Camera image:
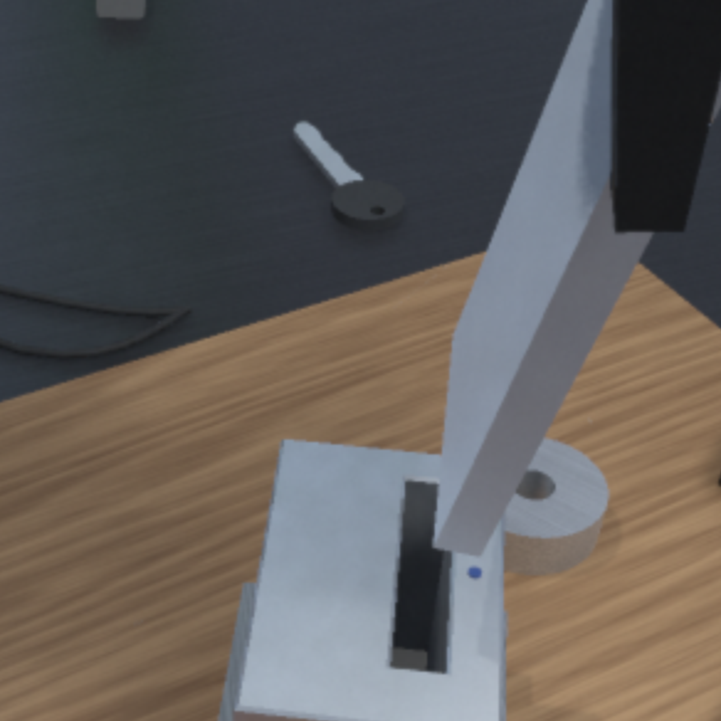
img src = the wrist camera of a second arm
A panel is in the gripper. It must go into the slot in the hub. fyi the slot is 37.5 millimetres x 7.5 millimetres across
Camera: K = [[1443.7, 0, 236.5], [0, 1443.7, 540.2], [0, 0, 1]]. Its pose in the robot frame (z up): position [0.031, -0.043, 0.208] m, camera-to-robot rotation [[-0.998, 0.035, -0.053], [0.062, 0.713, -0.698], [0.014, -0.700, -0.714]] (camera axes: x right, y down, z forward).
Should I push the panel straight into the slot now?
No. Tilt the panel's rear end 9.3 degrees to the left and 10.9 degrees away from the viewer, pivoting on its tip. Move the panel 2.7 mm to the left and 4.4 mm toward the viewer. Then guide it straight in.
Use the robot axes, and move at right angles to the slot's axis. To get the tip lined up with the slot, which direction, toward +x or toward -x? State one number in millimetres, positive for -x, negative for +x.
-3.8
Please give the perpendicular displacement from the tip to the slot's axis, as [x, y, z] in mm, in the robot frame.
[3.8, 3.6, 0.0]
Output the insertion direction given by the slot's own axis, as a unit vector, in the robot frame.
[0.00, 0.00, -1.00]
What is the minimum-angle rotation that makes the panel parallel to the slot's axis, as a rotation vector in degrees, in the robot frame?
[13, 6, 0]
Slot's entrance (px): [425, 568]
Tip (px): [465, 441]
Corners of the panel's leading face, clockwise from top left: [452, 336], [495, 345], [479, 558], [432, 548]
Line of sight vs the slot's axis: 44.0 degrees
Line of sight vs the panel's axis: 39.3 degrees
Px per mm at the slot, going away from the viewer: 5.0
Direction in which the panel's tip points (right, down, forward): [-0.13, 0.52, 0.84]
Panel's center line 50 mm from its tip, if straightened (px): [522, 103]
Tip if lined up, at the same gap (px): [441, 460]
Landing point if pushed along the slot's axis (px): [447, 549]
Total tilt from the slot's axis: 14.3 degrees
